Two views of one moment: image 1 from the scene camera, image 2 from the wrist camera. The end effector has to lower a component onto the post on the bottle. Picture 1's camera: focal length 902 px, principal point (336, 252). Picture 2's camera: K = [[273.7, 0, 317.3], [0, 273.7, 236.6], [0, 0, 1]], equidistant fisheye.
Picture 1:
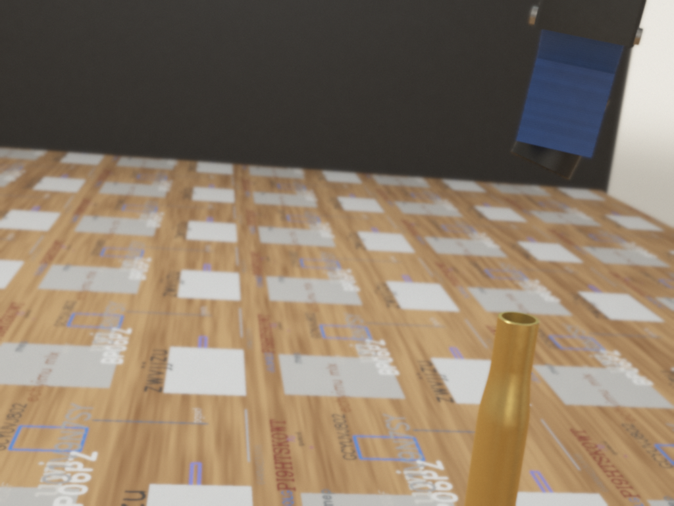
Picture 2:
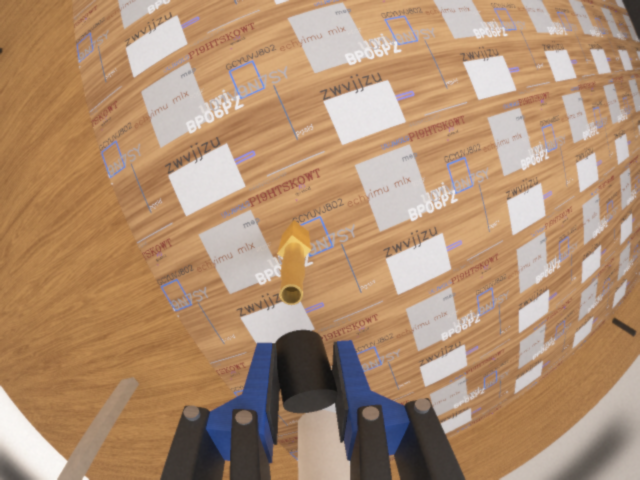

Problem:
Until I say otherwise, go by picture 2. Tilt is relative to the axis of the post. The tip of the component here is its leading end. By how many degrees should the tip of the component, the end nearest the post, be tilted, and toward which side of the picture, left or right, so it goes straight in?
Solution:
10° to the right

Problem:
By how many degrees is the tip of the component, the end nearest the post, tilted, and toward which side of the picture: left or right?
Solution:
10° to the left

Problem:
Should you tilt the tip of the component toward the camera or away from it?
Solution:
away

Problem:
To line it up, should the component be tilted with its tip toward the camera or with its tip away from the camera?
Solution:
Tilt it 17° with its tip away from the camera.

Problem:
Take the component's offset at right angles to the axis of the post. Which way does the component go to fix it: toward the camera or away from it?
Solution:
Away from the camera, 1.1 mm.

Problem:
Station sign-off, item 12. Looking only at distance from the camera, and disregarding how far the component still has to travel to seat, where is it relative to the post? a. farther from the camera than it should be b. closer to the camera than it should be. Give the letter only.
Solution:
b
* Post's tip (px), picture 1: (518, 317)
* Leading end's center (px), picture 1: (539, 166)
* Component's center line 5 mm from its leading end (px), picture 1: (547, 151)
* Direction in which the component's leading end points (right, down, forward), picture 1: [-0.42, 0.89, 0.17]
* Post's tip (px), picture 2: (291, 295)
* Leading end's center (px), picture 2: (298, 344)
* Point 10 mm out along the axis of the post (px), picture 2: (290, 303)
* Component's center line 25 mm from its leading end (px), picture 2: (310, 399)
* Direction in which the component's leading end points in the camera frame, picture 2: [-0.22, -0.52, 0.83]
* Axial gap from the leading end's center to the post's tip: 48.2 mm
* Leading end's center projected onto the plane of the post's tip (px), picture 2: (298, 293)
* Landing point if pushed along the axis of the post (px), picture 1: (517, 313)

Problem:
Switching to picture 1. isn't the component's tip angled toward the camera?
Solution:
yes

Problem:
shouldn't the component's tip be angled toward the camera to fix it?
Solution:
no
